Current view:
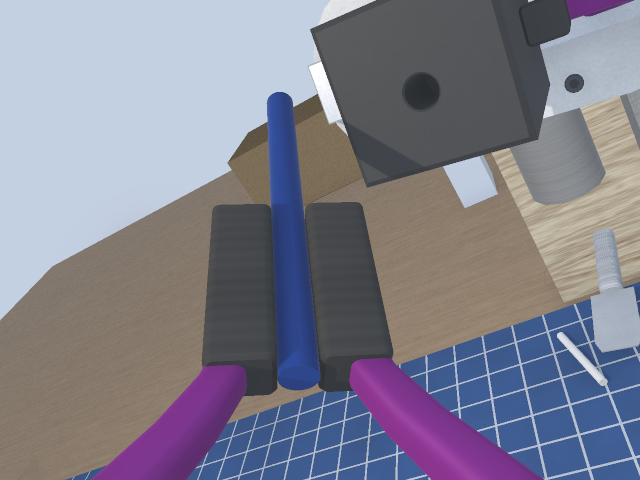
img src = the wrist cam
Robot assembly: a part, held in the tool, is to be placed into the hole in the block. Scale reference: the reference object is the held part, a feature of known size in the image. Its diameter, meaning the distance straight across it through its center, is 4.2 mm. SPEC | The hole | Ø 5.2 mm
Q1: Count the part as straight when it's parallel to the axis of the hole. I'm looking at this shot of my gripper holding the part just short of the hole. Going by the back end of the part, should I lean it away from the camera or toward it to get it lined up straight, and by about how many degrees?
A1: Away from the camera, 14°
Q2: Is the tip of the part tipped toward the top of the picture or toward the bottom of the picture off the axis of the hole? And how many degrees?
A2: 30° up
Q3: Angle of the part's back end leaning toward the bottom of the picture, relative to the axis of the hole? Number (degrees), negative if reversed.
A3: 30
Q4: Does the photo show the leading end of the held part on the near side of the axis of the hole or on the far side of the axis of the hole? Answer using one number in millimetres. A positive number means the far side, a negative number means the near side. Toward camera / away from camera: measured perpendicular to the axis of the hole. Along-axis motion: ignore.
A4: 20.8
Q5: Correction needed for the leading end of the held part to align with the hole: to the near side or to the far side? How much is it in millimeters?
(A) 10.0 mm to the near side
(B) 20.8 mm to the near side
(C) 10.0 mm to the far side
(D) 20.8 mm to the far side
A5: B
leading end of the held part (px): (279, 103)
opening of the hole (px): (421, 92)
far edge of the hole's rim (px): (405, 99)
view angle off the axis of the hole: 15°
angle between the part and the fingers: 0°
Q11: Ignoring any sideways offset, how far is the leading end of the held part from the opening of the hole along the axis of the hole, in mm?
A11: Hard to tell when looking along the axis: probably 0 to 6 mm. A look from the side would help.
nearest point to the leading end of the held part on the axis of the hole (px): (419, 93)
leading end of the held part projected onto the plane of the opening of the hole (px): (283, 101)
